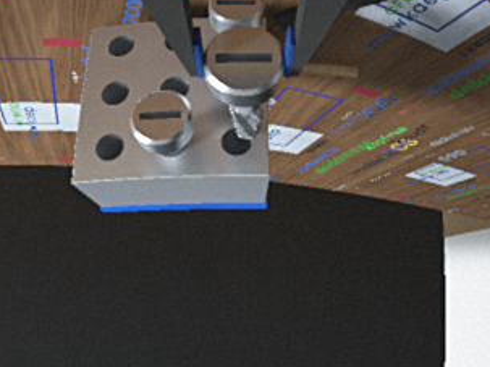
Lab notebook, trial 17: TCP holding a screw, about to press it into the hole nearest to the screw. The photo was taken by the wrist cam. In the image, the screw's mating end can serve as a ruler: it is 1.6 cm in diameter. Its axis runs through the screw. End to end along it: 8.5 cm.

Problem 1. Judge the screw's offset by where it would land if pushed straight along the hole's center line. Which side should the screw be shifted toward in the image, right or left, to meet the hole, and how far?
Left, 6.2 mm
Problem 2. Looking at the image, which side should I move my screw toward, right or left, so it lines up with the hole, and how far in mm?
Left, 6.2 mm
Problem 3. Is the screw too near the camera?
No
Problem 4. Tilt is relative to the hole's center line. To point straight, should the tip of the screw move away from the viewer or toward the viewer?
toward
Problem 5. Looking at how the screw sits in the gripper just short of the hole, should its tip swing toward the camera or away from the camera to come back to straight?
Its tip should swing 8° toward the camera.
